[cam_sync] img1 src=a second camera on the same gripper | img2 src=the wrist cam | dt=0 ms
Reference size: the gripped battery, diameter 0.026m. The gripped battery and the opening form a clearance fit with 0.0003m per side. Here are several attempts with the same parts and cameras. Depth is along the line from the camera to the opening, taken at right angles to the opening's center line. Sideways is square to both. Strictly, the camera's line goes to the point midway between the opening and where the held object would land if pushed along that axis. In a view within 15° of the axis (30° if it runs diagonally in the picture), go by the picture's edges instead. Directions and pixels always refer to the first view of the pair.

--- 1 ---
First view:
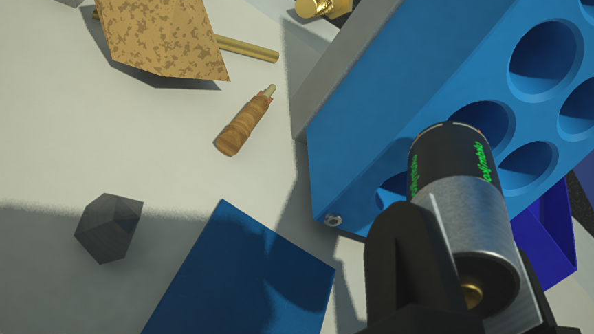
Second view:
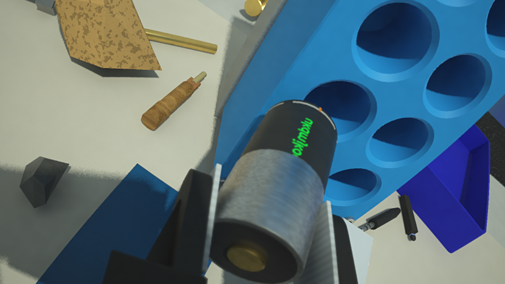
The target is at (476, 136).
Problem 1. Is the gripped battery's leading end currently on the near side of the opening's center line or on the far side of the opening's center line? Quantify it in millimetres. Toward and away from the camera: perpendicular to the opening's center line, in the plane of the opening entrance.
9.3 mm to the near side

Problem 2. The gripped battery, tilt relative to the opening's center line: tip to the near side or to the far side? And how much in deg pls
17 deg to the far side

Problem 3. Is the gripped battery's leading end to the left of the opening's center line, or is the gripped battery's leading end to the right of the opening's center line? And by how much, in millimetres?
10.9 mm left

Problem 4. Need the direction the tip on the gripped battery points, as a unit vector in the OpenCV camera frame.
[0.32, -0.52, 0.79]

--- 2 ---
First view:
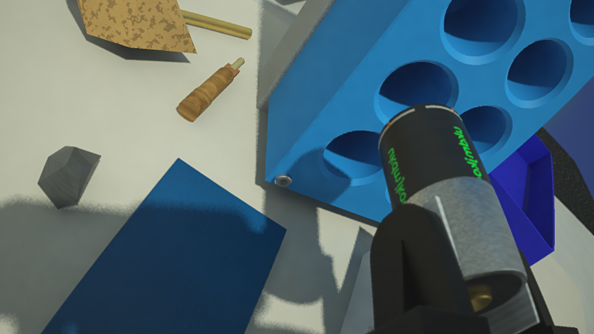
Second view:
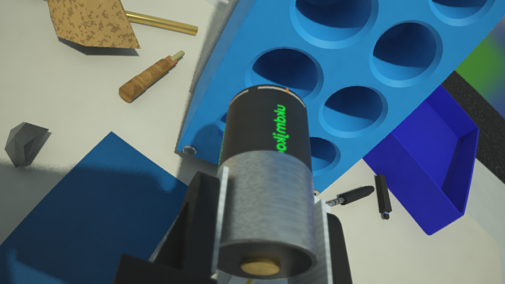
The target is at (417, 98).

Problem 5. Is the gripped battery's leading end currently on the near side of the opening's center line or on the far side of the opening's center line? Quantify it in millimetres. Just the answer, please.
5.7 mm to the near side

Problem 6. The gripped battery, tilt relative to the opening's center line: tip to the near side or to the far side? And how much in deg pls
0 deg

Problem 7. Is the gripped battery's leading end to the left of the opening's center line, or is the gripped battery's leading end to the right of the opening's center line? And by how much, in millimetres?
3.4 mm left

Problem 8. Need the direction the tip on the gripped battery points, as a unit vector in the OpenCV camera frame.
[0.04, -0.69, 0.73]

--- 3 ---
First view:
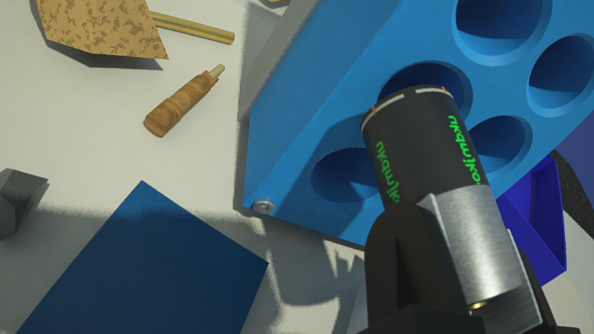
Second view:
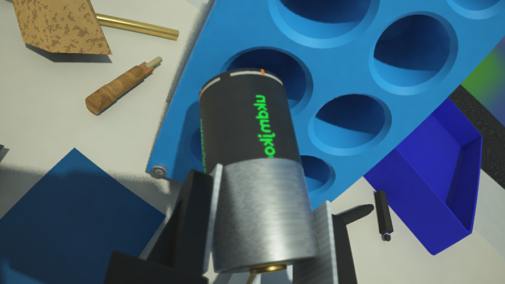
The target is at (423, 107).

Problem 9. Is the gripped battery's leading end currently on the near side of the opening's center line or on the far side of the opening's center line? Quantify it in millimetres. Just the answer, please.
5.0 mm to the near side

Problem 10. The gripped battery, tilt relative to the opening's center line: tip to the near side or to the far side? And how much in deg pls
21 deg to the near side

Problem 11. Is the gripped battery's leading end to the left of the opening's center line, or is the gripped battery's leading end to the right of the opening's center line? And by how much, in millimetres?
4.9 mm left

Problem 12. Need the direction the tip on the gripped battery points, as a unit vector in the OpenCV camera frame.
[-0.15, -0.86, 0.49]

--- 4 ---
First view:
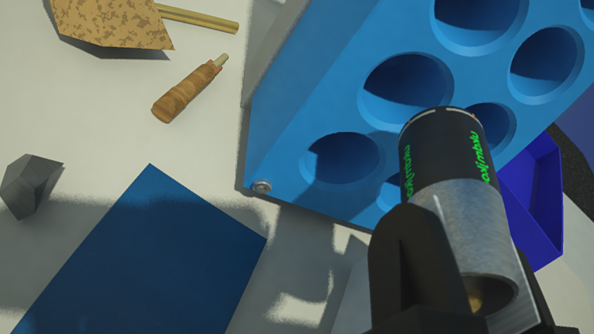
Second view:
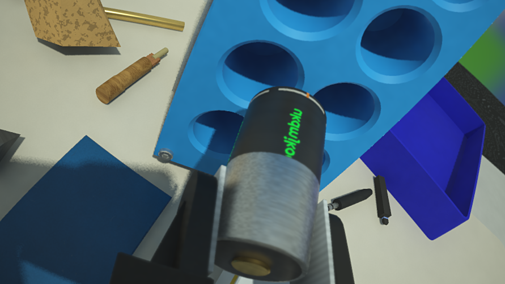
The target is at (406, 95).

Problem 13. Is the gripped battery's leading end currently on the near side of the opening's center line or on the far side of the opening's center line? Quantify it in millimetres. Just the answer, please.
9.9 mm to the far side

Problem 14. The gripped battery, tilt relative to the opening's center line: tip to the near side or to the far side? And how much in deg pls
5 deg to the far side

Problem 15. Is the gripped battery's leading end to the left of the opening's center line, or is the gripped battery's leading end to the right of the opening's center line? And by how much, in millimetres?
5.0 mm right

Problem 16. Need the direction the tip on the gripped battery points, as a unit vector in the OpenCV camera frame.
[0.21, -0.68, 0.70]

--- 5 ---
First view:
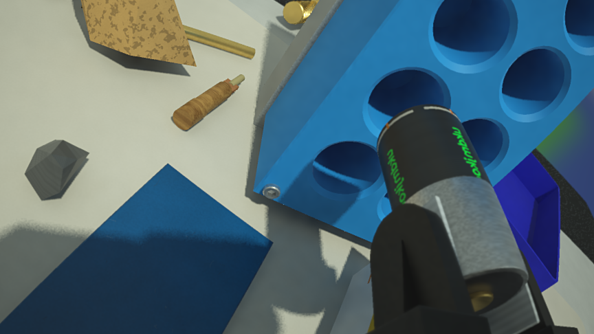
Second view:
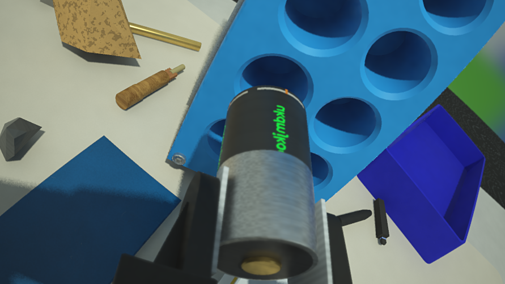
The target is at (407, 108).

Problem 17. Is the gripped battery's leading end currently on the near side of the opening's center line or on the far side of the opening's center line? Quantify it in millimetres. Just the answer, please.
2.3 mm to the near side

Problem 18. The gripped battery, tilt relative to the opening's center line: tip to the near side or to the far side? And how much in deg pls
5 deg to the near side

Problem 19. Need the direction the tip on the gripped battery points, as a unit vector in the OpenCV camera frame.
[0.04, -0.67, 0.74]

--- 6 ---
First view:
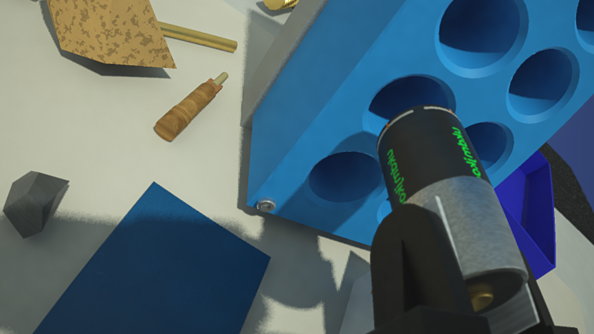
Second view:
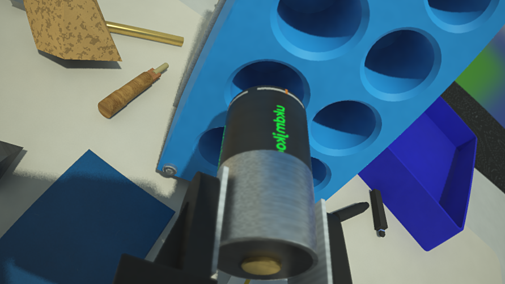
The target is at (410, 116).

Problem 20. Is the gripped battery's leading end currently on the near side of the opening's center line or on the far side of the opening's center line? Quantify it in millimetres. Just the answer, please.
0.0 mm

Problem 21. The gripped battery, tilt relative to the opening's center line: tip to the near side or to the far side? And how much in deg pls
0 deg

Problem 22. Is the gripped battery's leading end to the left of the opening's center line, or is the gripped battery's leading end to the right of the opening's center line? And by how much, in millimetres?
0.0 mm

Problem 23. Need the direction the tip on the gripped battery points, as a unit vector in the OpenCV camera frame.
[0.04, -0.67, 0.74]
